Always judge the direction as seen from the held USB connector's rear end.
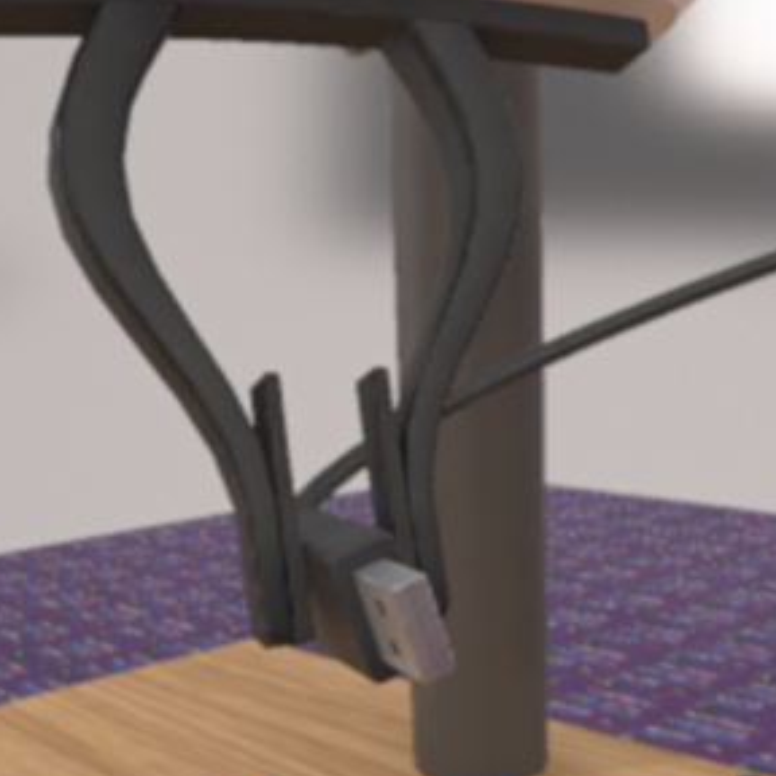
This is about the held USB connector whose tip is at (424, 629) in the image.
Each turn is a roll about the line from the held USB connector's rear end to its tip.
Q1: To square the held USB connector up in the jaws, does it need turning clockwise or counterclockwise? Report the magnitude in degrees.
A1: 17 degrees counterclockwise

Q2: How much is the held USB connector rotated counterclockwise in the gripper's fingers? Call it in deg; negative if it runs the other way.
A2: -17

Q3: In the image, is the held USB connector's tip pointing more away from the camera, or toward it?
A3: toward
